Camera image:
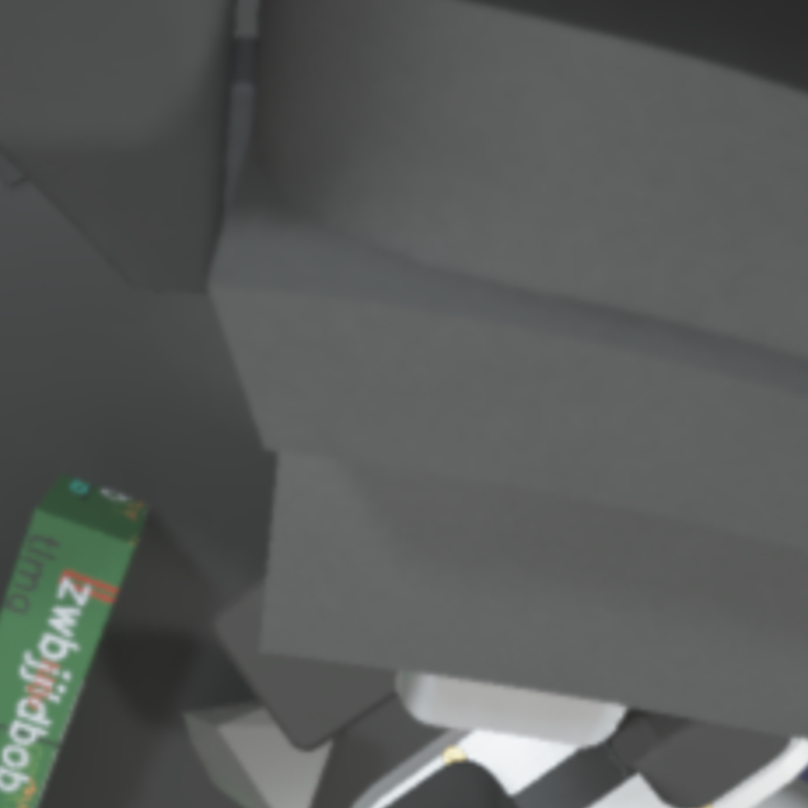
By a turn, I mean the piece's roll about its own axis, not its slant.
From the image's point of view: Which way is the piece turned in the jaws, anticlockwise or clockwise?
clockwise
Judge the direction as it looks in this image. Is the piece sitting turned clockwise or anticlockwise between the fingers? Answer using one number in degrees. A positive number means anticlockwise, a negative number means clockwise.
-6
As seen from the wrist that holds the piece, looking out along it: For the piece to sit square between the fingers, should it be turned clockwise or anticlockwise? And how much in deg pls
6° anticlockwise
